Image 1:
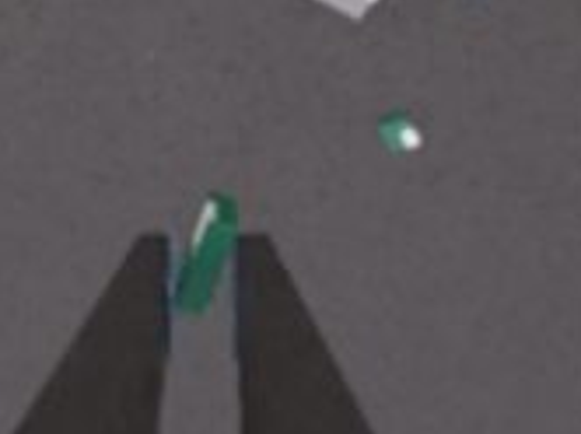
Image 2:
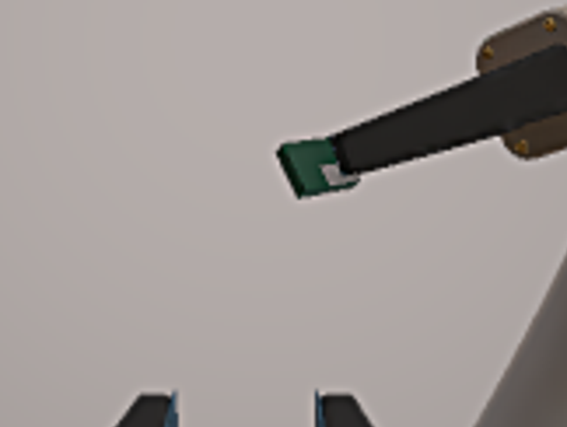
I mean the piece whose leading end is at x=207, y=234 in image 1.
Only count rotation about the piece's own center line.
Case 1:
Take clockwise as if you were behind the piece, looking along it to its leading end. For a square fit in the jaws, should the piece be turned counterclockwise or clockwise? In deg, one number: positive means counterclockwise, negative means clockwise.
20
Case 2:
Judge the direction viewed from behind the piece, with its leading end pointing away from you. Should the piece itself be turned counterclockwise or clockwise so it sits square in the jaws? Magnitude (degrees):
counterclockwise, 20°
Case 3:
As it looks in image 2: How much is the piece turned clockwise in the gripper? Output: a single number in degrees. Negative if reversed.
-20
